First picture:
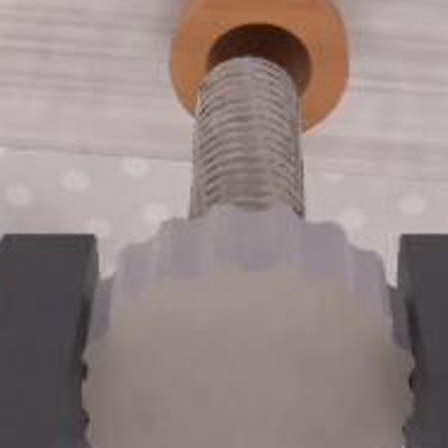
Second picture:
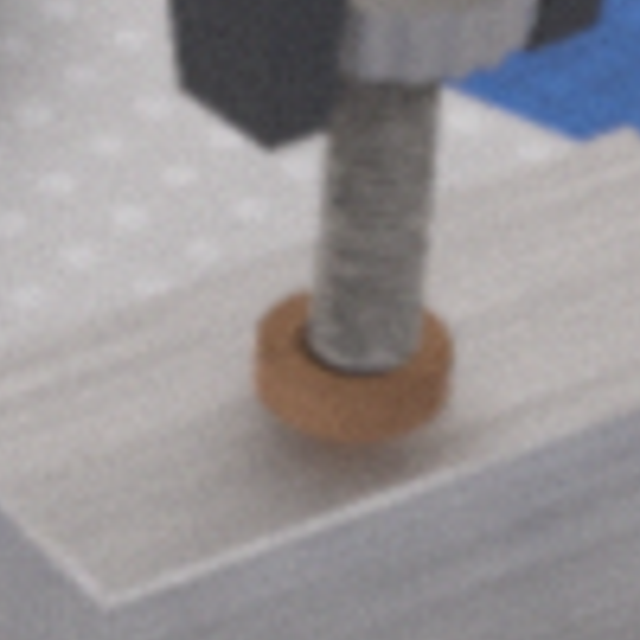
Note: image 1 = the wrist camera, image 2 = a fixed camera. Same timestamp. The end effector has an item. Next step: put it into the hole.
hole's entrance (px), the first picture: [258, 68]
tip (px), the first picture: [247, 99]
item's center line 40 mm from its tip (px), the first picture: [247, 396]
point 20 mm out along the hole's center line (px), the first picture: [254, 195]
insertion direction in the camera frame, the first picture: [0.03, -0.50, 0.86]
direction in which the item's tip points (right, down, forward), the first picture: [0.00, -0.47, 0.88]
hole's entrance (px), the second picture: [354, 342]
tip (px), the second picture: [363, 340]
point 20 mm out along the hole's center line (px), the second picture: [372, 155]
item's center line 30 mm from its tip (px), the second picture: [389, 46]
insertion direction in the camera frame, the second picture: [-0.11, 0.82, 0.56]
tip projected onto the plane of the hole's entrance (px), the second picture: [361, 359]
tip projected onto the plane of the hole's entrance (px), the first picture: [248, 87]

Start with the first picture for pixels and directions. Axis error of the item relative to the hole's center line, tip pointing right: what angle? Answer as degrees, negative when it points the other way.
-1.4

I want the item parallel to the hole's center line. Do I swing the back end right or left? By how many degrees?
left, 1.4°

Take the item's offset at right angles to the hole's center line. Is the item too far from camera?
Yes

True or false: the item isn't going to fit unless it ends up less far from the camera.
True

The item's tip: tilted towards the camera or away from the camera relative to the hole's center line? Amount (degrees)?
away, 2.2°

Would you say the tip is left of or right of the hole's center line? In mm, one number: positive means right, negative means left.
-1.0

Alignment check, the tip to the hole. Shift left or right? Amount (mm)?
right, 1.0 mm
